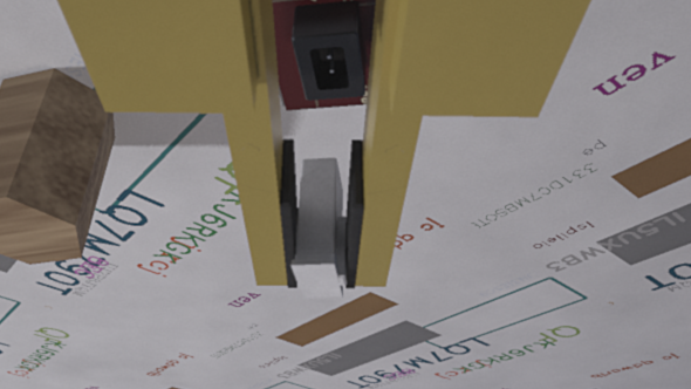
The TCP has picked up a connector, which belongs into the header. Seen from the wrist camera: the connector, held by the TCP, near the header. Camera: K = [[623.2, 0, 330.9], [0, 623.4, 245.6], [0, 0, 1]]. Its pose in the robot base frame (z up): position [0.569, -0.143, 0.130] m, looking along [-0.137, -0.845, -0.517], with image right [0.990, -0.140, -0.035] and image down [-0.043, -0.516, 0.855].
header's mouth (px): (330, 69)
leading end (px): (323, 175)
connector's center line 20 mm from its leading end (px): (319, 266)
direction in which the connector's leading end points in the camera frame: [0.03, -0.86, 0.51]
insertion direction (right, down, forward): [0.03, -0.86, 0.52]
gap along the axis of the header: 3.08 cm
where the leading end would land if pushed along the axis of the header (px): (329, 63)

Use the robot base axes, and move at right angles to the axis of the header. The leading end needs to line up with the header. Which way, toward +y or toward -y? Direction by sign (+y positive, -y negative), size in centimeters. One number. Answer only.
-0.18

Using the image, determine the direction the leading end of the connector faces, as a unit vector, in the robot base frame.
[0.00, 0.01, -1.00]

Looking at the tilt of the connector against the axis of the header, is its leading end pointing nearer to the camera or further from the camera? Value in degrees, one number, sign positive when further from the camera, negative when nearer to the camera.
-1

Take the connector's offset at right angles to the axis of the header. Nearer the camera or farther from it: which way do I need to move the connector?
Farther from it.

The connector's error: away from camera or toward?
Toward the camera.

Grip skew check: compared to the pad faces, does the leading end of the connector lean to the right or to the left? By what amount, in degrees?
right, 2°

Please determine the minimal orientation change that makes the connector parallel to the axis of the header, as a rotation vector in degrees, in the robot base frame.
[-1, 0, 0]

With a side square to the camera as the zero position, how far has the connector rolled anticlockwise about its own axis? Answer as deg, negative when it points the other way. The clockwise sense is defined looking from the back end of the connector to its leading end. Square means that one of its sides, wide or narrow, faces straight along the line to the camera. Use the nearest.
10

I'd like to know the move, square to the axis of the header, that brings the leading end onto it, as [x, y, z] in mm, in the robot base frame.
[0.0, -1.8, 0.0]

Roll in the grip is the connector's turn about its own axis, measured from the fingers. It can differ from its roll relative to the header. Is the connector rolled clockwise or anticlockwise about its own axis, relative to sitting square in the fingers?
anticlockwise
